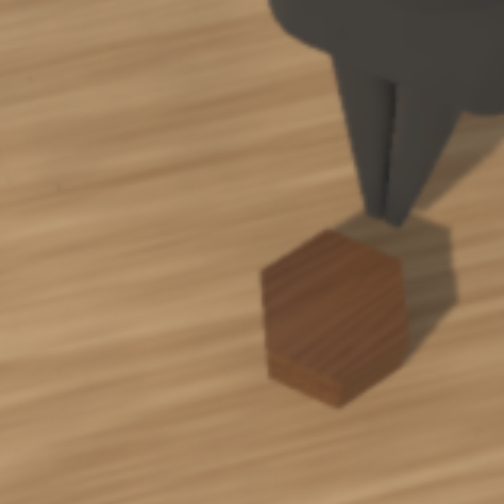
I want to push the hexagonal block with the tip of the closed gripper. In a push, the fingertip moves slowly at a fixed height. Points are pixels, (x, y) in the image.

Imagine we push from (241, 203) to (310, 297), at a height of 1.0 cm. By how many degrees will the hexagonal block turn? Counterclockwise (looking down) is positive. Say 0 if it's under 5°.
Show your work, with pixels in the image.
In the image, it goes mostly down.
The center of mass is at (332, 320). Projected to the push's height, it's at (332, 325).
The push's line passes through the center of mass.
Pushing down, through the center of mass, slides it with almost no turn.
Answer: 0
